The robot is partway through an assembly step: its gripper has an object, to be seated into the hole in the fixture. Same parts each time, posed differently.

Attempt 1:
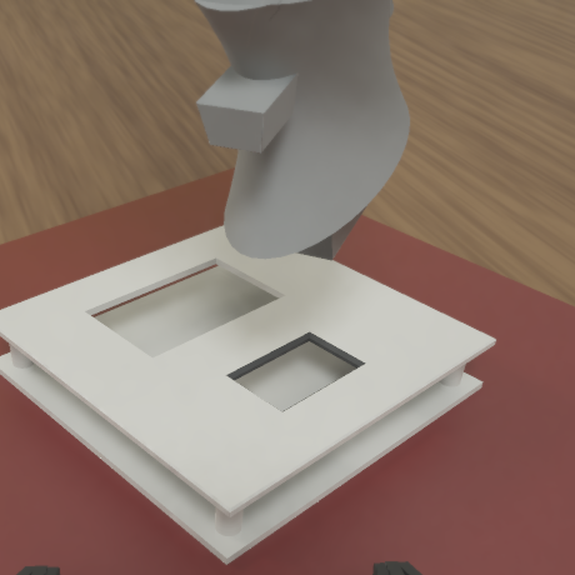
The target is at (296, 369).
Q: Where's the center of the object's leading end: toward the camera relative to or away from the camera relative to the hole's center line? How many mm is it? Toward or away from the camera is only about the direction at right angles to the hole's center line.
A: Away, 9.7 mm

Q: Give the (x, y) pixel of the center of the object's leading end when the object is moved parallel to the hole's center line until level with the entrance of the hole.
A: (306, 344)

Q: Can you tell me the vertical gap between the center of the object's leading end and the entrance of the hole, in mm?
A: 28.7 mm

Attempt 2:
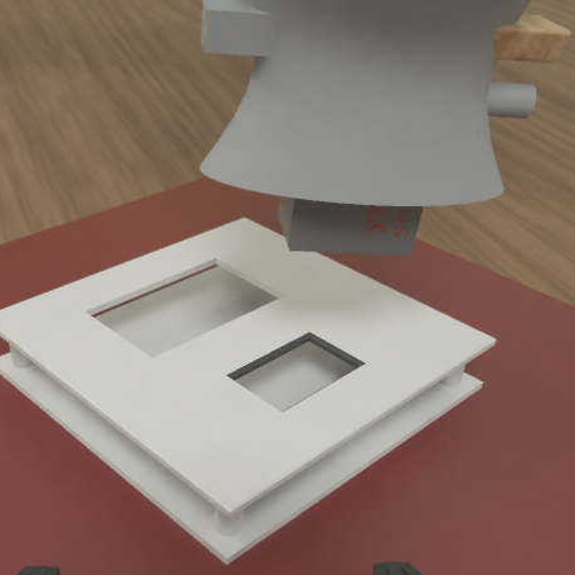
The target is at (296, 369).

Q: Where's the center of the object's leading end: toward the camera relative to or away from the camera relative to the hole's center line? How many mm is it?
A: Away, 7.5 mm

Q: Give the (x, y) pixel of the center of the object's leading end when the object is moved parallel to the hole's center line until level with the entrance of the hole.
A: (325, 352)

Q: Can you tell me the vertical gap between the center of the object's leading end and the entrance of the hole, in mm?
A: 26.1 mm

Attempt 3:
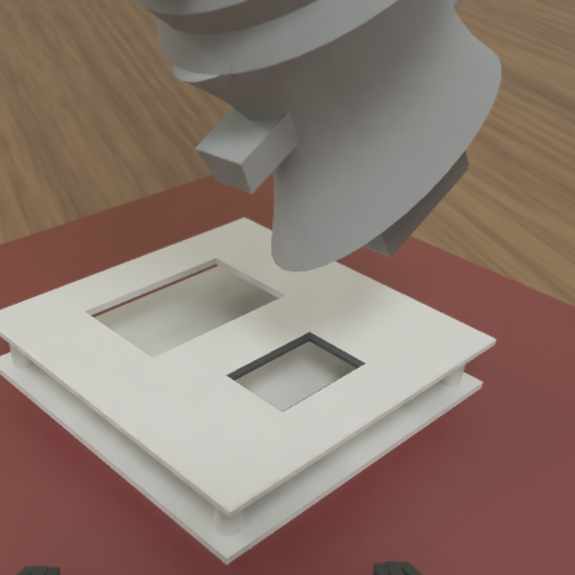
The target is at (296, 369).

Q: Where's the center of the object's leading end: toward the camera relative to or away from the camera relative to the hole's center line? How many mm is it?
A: Away, 11.8 mm

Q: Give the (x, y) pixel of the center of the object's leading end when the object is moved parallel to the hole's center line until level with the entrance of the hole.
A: (373, 348)

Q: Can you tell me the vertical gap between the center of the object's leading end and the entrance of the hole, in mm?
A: 32.3 mm

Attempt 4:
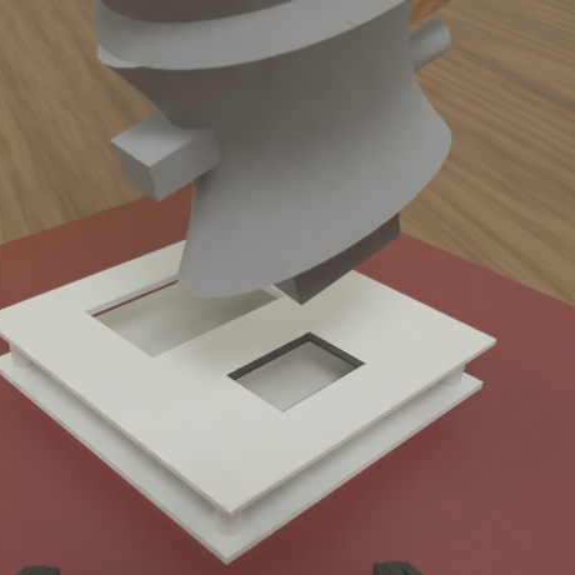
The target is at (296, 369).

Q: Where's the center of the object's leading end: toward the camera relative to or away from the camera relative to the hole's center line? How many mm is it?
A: Toward, 2.6 mm

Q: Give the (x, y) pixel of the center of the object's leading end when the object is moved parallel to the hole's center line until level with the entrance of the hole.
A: (309, 377)

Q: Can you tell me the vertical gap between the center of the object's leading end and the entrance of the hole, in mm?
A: 27.2 mm

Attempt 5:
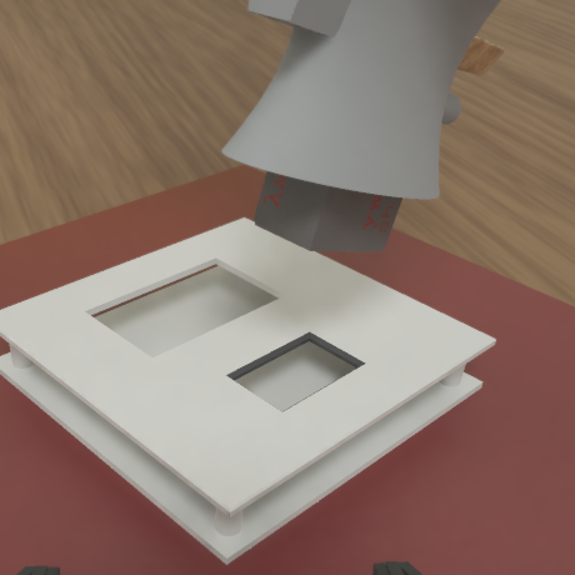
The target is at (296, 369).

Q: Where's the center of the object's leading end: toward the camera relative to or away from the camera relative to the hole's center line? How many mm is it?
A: Away, 2.5 mm

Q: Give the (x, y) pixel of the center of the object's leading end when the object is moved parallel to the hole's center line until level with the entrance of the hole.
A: (303, 363)

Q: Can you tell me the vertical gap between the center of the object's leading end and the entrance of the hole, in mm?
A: 27.9 mm

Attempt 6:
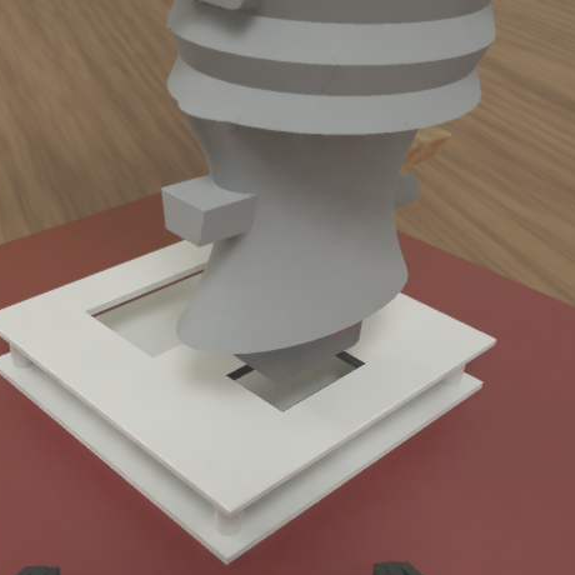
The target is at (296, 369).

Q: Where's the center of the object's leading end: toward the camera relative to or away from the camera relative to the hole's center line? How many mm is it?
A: Toward, 1.4 mm

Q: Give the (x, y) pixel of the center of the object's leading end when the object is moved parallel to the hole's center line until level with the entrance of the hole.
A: (290, 372)

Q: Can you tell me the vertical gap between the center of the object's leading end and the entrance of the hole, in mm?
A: 5.7 mm

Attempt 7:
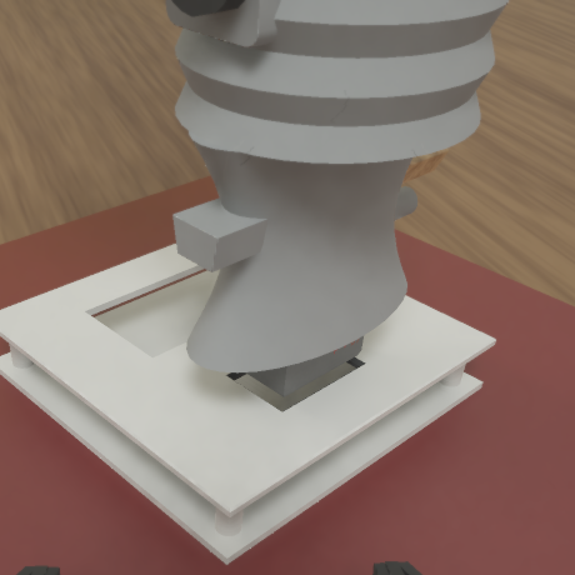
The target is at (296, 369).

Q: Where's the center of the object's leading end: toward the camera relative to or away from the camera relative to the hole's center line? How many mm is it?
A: 0.0 mm

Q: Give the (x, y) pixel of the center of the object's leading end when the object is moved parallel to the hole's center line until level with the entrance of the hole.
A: (296, 369)

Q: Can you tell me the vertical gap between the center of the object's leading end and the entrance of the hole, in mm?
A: 2.0 mm

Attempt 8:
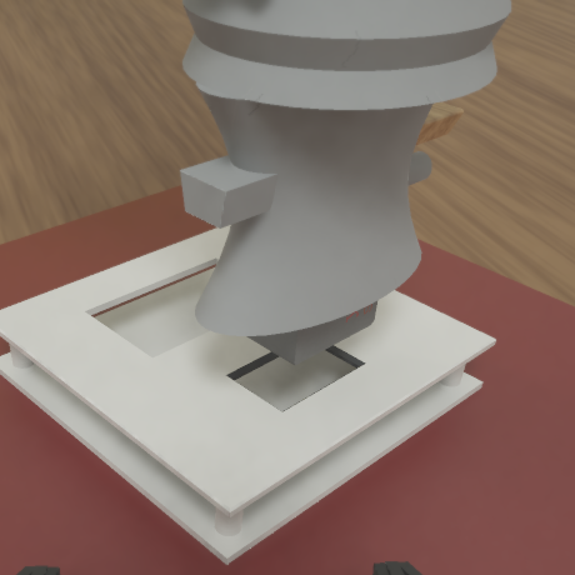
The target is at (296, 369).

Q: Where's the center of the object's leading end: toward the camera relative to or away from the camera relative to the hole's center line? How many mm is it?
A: Away, 1.3 mm

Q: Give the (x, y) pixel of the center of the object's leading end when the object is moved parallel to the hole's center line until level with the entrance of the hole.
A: (304, 366)

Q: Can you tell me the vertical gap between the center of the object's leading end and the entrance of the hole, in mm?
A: 8.6 mm
